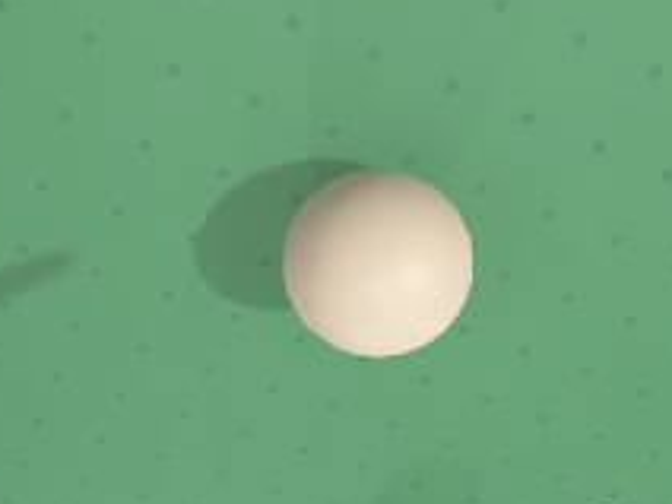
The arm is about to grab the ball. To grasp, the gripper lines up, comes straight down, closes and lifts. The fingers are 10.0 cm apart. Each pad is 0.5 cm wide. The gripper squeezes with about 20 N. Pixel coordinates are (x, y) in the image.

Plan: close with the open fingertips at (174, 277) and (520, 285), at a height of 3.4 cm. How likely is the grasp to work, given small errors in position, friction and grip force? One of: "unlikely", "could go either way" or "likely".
could go either way
